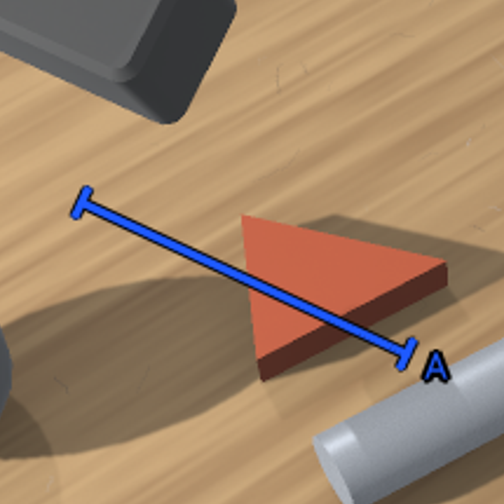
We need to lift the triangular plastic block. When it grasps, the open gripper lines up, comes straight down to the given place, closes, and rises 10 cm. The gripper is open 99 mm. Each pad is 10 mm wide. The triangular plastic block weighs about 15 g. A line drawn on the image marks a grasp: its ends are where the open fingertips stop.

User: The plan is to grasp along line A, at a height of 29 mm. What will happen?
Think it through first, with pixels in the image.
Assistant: Open fingertips: [81, 202] and [406, 354]
Way in: clear.
Between the pads: nothing. They close 16 mm short of it.
Answer: The fingers miss it, and close on air.
